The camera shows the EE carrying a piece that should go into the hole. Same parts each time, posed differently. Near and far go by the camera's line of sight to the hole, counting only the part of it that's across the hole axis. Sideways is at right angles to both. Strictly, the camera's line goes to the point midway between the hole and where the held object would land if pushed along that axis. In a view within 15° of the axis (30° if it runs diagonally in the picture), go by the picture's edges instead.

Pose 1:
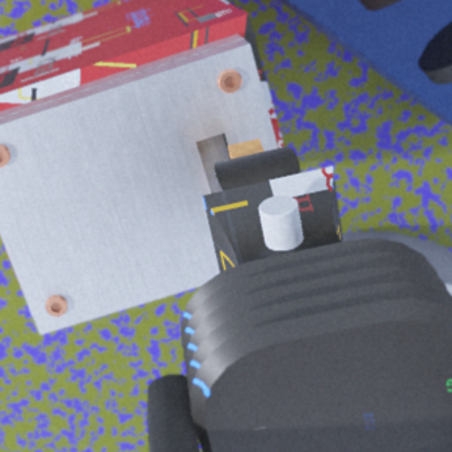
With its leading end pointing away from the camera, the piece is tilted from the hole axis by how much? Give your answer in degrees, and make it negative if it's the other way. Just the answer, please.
-7

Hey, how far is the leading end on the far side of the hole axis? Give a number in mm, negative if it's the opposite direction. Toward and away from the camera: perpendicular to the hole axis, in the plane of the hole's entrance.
-1.1

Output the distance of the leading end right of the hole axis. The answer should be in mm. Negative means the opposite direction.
+4.6

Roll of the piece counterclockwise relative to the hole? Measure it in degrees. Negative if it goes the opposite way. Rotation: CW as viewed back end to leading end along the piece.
-4
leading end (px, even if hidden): (248, 179)
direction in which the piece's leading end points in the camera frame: [-0.01, -0.44, 0.90]
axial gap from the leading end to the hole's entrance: 7.0 mm

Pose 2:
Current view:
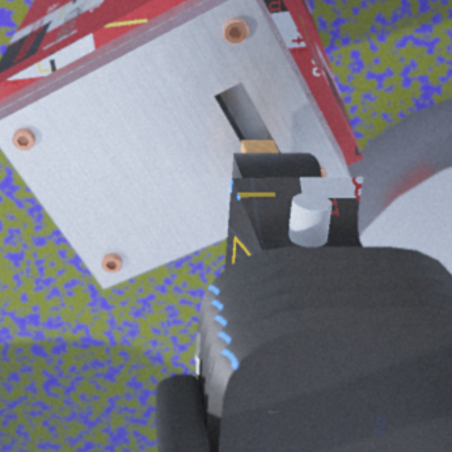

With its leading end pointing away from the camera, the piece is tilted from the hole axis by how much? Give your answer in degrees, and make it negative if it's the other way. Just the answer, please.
+3

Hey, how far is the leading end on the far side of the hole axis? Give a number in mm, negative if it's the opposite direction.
+6.3

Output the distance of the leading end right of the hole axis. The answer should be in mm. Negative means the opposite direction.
-1.3

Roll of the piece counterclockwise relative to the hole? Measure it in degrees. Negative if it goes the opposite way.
-31
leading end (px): (249, 179)
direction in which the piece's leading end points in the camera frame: [-0.01, -0.44, 0.90]
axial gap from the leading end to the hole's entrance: 7.0 mm

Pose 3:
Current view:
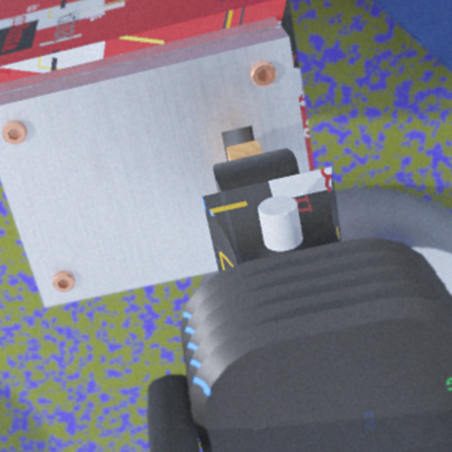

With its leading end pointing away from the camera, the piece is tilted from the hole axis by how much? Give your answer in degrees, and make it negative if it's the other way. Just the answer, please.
0

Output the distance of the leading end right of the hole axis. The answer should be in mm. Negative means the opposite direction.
-0.1

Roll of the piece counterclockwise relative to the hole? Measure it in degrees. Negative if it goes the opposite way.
0
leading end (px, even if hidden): (247, 181)
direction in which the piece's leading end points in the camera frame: [-0.01, -0.44, 0.90]
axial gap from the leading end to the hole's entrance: 2.4 mm

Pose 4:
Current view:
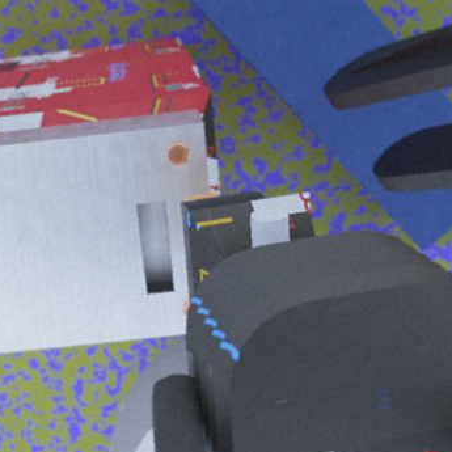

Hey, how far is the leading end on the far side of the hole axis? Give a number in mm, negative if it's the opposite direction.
-4.3

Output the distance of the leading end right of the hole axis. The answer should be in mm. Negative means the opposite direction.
+8.4

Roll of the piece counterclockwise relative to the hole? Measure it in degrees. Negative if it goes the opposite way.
-1
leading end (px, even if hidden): (196, 236)
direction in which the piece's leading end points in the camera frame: [-0.16, -0.25, 0.95]
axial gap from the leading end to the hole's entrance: 8.5 mm

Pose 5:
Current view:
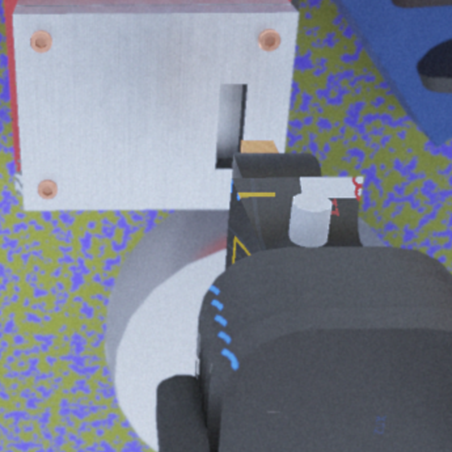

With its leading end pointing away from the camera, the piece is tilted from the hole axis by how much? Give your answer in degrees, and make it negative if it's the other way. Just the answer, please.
0

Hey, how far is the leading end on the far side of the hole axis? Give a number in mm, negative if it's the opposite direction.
0.0

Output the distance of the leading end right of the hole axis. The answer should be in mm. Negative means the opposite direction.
0.0

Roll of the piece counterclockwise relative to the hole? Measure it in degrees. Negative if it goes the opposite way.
0
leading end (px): (249, 179)
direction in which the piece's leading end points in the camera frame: [-0.01, -0.44, 0.90]
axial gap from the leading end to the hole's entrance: 24.1 mm

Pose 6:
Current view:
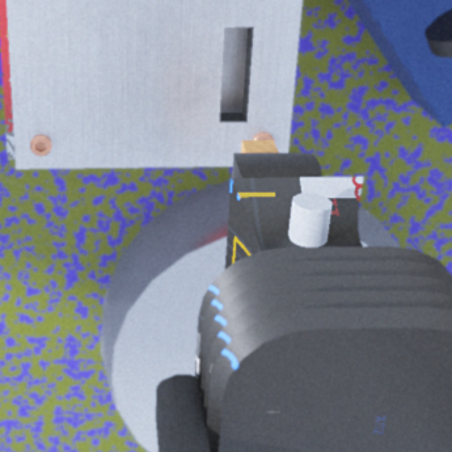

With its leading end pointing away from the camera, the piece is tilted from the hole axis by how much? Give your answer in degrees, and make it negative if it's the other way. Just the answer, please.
-2

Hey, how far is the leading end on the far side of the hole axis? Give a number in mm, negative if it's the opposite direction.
+12.8

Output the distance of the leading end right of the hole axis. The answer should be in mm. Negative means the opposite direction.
-6.3

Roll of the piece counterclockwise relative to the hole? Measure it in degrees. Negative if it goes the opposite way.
0
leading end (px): (249, 179)
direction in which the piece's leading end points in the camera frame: [-0.01, -0.44, 0.90]
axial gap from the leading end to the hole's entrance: 18.7 mm

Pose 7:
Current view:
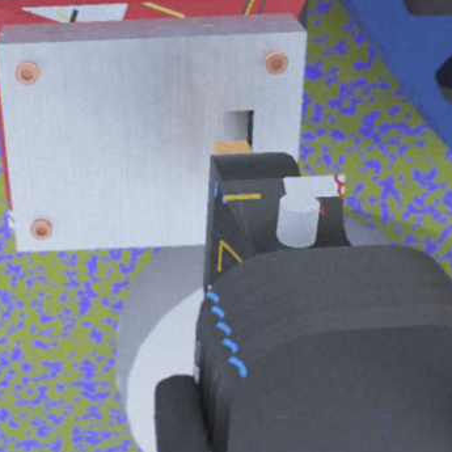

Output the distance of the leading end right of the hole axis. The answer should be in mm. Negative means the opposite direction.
-4.1

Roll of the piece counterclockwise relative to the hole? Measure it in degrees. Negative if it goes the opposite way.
-2
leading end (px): (221, 180)
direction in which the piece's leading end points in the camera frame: [-0.09, -0.44, 0.89]
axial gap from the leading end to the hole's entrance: 9.4 mm

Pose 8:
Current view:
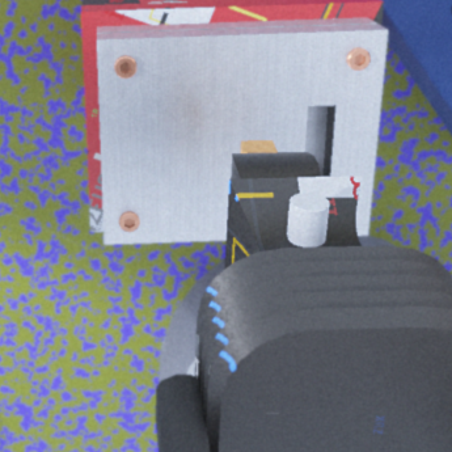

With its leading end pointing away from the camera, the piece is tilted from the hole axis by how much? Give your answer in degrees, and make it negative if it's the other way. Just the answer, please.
-4

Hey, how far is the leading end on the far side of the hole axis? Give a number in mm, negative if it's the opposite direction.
-10.4

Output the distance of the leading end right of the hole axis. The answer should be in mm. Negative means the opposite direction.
-14.2

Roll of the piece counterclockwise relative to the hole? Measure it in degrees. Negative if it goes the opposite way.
-1
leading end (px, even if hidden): (249, 179)
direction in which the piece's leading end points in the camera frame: [-0.01, -0.44, 0.90]
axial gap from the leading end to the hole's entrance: 17.2 mm
